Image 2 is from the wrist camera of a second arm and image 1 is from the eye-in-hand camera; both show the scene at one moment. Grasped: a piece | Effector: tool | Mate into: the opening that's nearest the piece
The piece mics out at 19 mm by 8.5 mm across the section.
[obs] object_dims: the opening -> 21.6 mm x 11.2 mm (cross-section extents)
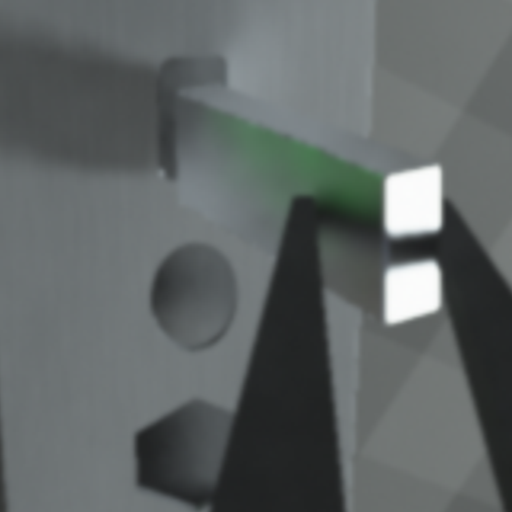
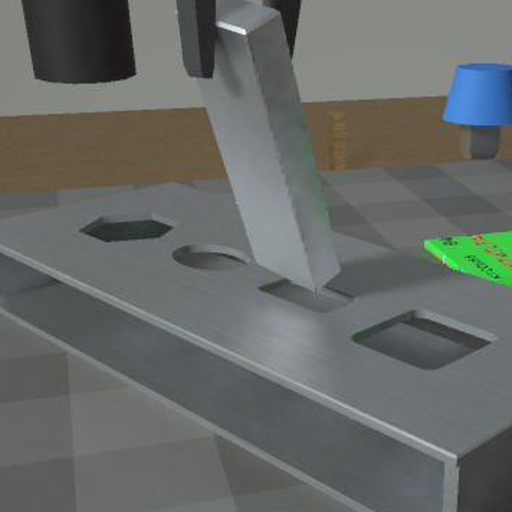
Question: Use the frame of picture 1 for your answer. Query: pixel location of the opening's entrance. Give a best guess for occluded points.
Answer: (193, 119)

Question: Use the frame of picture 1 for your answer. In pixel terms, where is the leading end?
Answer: (198, 142)

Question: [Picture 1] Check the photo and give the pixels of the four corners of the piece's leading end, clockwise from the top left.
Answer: (175, 92), (216, 86), (219, 190), (180, 198)

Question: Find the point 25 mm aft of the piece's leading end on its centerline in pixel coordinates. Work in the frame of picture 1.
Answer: (276, 179)

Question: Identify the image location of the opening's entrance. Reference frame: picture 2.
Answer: (306, 293)

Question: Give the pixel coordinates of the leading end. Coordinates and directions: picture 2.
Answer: (298, 267)

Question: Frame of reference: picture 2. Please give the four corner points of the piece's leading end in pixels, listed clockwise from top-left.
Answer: (259, 263), (282, 245), (339, 272), (315, 292)

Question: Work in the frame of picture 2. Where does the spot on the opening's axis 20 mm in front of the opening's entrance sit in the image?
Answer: (303, 203)

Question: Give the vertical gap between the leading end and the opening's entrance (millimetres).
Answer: 5.4 mm

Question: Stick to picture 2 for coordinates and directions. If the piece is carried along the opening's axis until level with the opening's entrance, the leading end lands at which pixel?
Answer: (299, 291)

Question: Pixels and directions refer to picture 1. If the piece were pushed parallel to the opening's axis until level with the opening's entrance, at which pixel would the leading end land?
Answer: (194, 130)

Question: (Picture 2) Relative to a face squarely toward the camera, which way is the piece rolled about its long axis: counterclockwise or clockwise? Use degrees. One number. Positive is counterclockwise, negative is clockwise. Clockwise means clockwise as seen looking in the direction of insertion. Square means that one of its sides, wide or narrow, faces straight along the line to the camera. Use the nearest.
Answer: 35

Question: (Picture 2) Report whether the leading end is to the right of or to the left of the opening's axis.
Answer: Left

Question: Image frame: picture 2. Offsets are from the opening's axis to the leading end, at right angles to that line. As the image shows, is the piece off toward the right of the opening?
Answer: No

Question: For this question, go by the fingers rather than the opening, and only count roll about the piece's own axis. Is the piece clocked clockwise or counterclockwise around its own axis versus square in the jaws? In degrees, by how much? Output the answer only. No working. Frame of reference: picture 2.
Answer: Counterclockwise, 3°

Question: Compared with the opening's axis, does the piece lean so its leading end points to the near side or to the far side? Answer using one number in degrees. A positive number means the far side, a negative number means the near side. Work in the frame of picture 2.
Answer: 19

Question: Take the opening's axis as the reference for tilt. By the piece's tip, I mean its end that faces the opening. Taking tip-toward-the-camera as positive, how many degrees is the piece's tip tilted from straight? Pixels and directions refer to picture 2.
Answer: -19 degrees

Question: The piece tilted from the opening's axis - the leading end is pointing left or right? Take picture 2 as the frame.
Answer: Right

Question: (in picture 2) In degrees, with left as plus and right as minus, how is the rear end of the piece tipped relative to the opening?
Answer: +11°

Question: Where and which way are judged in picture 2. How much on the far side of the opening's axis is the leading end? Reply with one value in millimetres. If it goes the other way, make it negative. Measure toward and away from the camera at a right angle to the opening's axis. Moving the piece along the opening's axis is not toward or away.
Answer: 1.4

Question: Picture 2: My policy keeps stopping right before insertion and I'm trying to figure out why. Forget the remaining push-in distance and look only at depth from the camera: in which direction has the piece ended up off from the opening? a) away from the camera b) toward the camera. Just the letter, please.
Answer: a

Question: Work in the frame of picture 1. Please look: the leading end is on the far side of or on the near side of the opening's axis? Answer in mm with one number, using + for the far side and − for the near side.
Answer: 2.1

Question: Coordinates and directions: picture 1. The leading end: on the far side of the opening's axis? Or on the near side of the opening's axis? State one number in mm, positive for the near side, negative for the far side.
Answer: -2.1
